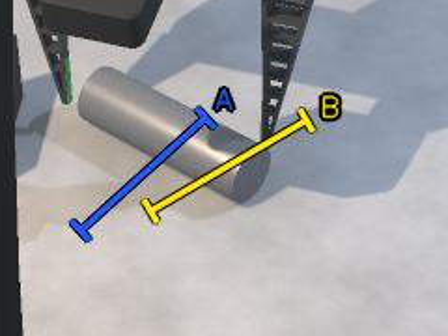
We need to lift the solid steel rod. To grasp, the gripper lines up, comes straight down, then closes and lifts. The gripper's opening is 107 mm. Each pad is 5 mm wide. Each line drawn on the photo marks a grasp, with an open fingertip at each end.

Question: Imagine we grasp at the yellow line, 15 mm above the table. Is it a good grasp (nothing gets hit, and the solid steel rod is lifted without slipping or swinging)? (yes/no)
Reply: no
